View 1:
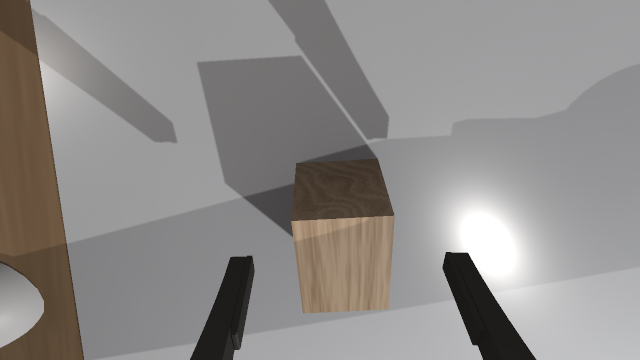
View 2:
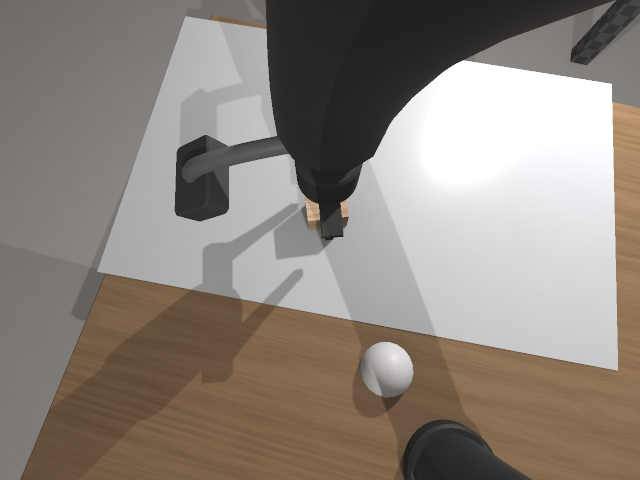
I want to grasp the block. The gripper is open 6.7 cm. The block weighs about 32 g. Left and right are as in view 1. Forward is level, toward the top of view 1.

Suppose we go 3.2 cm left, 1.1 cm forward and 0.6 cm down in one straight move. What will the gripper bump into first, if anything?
The block
